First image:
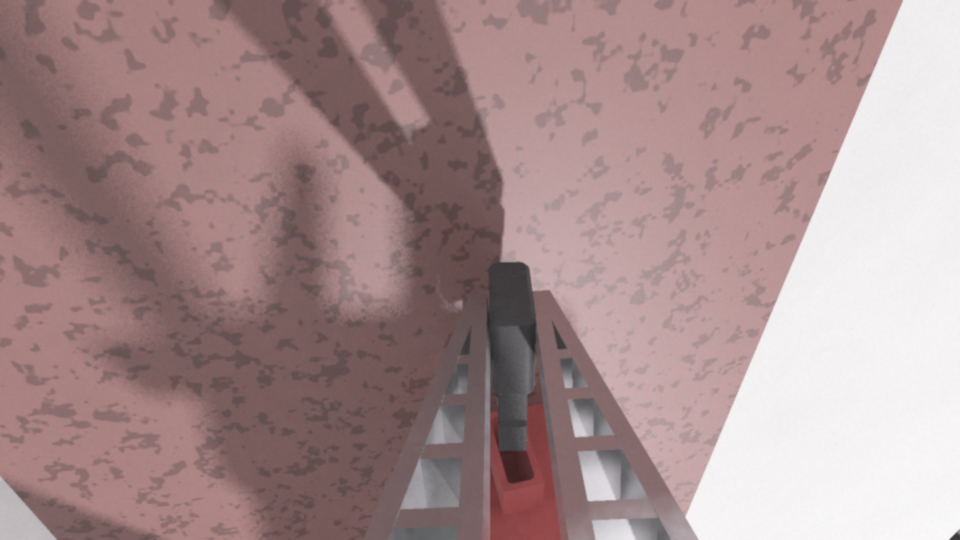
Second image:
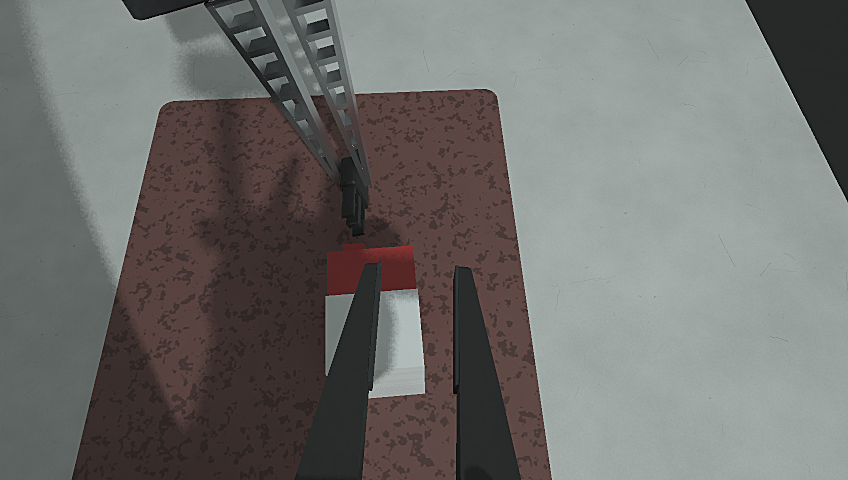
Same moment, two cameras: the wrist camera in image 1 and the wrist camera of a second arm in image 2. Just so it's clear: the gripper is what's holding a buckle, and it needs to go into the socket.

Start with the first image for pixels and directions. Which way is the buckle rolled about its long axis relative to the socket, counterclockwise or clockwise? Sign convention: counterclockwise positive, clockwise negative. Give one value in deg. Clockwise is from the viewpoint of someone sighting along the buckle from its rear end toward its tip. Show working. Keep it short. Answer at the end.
Across its tip, its midline runs from [498, 422] to [524, 421]
Matched to the socket, that would run from [498, 424] to [523, 419]
So it's rolled about 12° clockwise
Answer: -12

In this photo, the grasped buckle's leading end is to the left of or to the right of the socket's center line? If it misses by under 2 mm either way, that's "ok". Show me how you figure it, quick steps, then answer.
Tip at [511, 421], socket at [511, 447]
Gap along the axis ≈ 15.8 mm
Pushed straight in, it lands at [511, 457]
Its miss has a component of 0.2 px left
Scale that way ≈ 3.68 px/mm
Offset = 0.2 / 3.68 = 0.1 mm
Answer: ok

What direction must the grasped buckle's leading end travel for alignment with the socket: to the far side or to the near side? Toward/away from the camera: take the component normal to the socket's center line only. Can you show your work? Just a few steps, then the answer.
The first image: tip at [511, 421], socket at [511, 447]
The second image: tip at [353, 225], socket at [356, 254]
Let g be the gap along the axis, d the offset away from the first image's camera, and s the offset to the right in the first image
s ≈ -0.1 mm
In the first image it looks 6.1 mm out along the axis: 0.56 g + 0.83 d = 6.1
In the second image it looks 15.5 mm out along the axis: 0.89 g - 0.43 d + 0.16 s = 15.5
Solving: g = 15.8 mm, d = -3.3 mm
Answer: far side

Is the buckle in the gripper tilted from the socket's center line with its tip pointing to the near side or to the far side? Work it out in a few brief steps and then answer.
Tip at [511, 421]
30 mm back along its center line: [510, 326]
If it were straight, that would be at [510, 338]
The difference has a component of 13.0 px to the far side
At about 3.18 px/mm, that's 13.0 / 3.18 = 4.1 mm
Its rear end leans asin(4.1 / 30) = 8° that way, so its tip points to the near side
Answer: near side
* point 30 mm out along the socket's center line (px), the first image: [511, 374]
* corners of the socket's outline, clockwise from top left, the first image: [489, 418], [514, 413], [535, 478], [508, 484]
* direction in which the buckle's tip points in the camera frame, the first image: [0.03, 0.86, 0.52]
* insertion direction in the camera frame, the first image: [0.04, 0.78, 0.63]
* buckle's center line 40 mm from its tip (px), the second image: [355, 170]
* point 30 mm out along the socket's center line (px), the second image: [355, 206]
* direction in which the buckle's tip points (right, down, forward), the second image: [0.05, 0.81, -0.59]
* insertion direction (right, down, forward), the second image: [0.08, 0.88, -0.48]
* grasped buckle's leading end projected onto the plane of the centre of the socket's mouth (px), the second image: [353, 252]
